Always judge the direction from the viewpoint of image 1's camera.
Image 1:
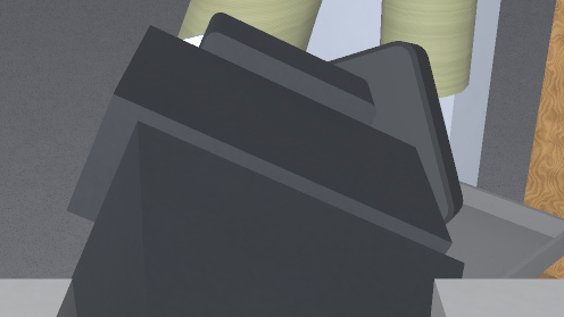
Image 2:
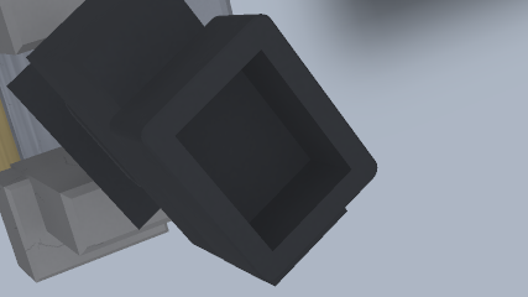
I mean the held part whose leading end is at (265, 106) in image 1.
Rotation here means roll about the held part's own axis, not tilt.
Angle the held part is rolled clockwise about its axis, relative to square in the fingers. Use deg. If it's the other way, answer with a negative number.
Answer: 25.4
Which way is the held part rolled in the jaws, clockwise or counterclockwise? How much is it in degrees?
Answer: 25.4° clockwise
